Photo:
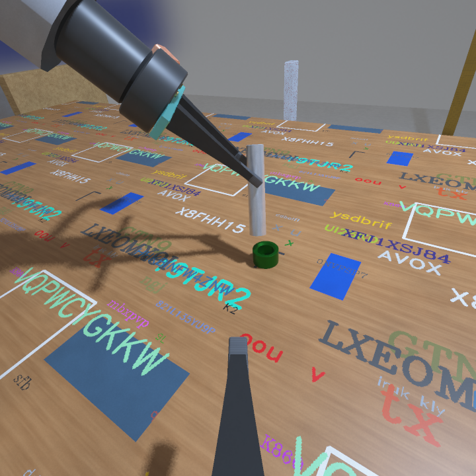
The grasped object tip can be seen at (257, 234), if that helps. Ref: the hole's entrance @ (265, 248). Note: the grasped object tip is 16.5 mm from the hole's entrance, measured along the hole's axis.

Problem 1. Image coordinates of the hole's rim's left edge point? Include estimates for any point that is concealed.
(257, 248)
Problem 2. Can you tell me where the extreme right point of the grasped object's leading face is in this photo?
(266, 233)
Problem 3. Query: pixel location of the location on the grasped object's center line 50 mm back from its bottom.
(256, 183)
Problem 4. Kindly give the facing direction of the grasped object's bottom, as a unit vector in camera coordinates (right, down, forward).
[0.05, 0.97, 0.24]
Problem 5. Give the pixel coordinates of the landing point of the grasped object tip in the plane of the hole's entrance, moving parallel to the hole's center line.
(258, 247)
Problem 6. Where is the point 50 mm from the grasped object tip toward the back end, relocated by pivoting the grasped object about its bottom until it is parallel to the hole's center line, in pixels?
(255, 189)
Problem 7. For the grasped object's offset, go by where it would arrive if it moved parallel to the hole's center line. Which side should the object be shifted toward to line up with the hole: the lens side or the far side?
the lens side
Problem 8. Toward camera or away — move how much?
2.7 mm toward the camera.
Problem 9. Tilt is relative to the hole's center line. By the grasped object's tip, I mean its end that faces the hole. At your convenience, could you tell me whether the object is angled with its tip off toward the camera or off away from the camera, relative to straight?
Toward
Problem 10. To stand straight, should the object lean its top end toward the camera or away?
toward
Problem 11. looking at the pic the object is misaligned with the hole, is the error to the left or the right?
to the left
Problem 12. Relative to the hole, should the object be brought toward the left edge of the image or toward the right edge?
It should be brought toward the right edge.
